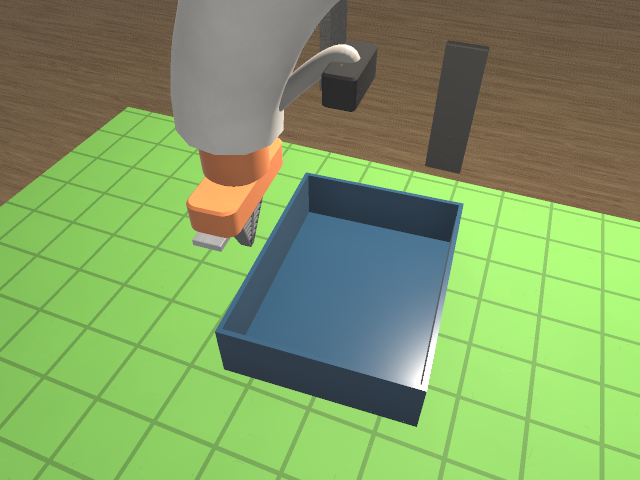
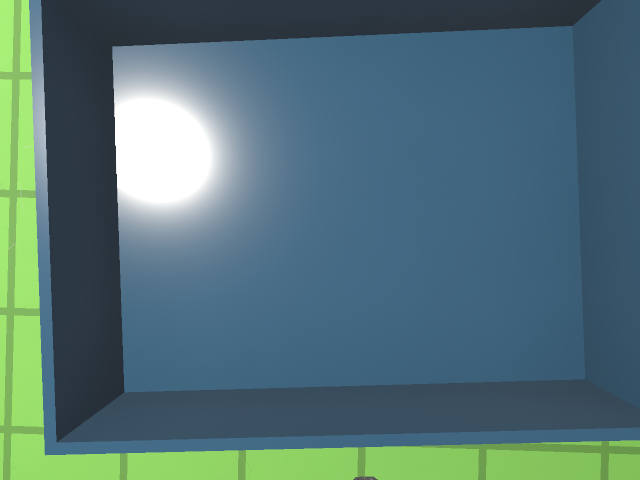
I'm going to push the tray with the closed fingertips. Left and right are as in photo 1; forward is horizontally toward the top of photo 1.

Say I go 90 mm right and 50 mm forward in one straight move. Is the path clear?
No
